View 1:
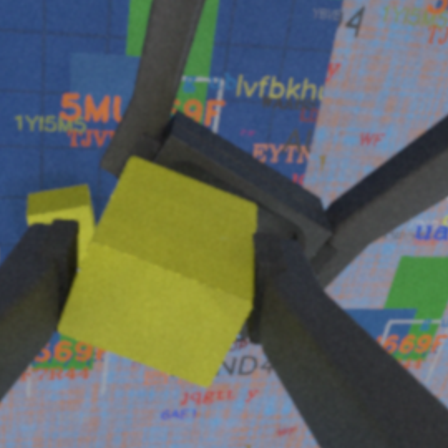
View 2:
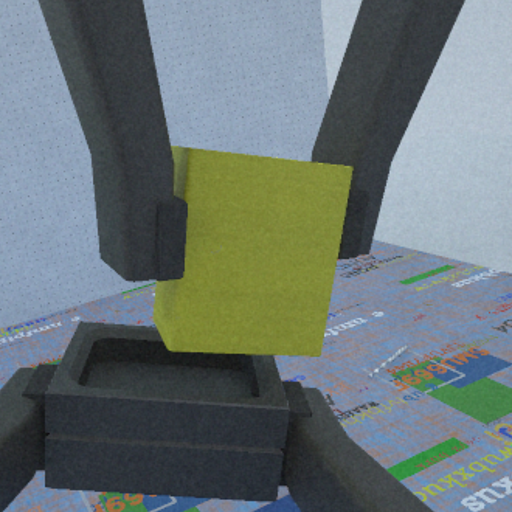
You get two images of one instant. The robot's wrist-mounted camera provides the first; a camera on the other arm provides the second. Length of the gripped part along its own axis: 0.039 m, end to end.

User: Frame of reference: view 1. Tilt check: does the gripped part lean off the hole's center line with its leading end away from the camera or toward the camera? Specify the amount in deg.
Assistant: toward, 3°
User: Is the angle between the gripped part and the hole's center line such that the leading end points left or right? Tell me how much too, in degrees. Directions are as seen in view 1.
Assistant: right, 4°
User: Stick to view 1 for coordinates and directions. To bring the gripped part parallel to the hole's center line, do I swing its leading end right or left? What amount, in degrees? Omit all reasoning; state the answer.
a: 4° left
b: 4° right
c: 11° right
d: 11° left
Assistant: a
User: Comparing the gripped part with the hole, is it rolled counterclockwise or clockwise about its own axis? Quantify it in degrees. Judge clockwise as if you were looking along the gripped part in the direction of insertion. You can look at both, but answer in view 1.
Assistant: counterclockwise, 11°
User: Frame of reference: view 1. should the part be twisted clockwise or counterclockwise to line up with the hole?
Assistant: clockwise
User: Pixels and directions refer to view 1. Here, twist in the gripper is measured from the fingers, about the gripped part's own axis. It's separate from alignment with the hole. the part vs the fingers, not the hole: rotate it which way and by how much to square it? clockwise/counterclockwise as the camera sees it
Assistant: counterclockwise, 16°
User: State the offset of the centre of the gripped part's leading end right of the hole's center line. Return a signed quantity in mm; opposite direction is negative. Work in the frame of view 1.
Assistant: -8.8
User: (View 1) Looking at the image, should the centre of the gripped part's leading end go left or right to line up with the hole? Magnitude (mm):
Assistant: right, 8.8 mm
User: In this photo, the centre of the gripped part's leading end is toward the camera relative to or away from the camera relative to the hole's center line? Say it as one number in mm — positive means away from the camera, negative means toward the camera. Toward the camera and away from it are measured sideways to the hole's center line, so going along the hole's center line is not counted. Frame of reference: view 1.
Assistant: -11.0
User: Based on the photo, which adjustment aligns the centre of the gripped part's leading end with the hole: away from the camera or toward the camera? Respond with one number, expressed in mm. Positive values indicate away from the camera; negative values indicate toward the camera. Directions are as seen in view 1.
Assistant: 11.0
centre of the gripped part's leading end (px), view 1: (178, 219)
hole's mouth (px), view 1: (211, 244)
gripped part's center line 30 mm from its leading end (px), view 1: (159, 291)
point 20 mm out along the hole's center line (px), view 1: (209, 284)
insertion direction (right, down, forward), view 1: [0.03, -0.37, 0.93]
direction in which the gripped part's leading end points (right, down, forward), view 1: [0.10, -0.42, 0.90]
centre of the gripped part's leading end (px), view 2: (232, 336)
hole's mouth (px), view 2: (171, 359)
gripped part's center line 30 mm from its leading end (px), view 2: (250, 199)
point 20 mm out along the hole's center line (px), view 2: (178, 276)
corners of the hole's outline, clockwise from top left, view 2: (95, 329), (250, 340), (263, 395), (74, 382)
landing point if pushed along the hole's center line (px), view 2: (228, 373)
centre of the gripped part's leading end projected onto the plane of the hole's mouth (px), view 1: (180, 204)
